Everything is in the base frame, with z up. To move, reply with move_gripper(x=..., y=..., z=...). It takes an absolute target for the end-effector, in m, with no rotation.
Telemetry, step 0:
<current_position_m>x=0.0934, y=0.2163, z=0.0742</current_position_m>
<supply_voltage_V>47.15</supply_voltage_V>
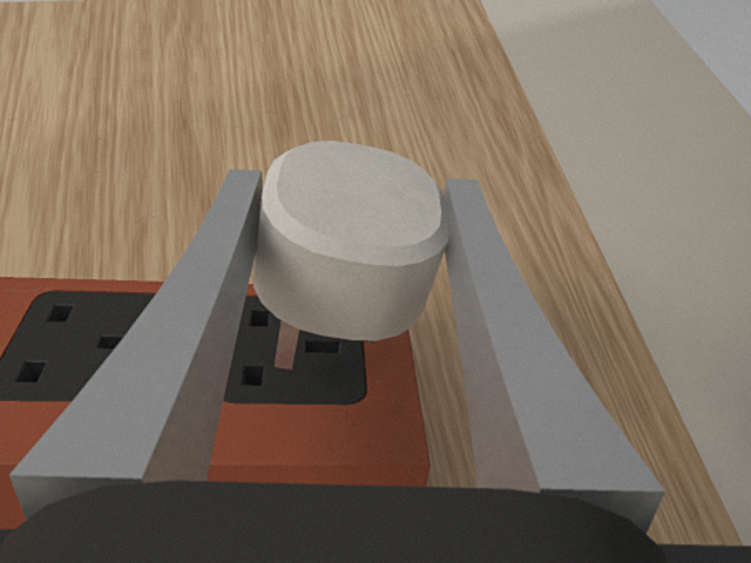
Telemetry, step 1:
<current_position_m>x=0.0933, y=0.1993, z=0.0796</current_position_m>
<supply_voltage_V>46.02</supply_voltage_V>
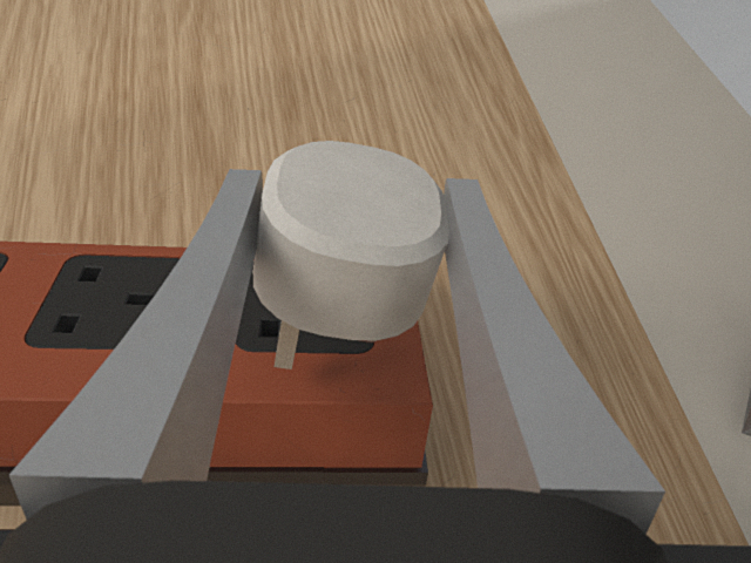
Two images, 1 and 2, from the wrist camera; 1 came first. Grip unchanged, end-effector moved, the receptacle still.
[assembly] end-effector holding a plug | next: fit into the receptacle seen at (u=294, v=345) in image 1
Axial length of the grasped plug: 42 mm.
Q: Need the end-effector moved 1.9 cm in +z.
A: move_gripper(x=0.0933, y=0.1993, z=0.0986)

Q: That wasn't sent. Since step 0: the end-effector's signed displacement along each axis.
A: x=-0.0001, y=-0.0170, z=0.0054

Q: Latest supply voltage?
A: 46.02 V
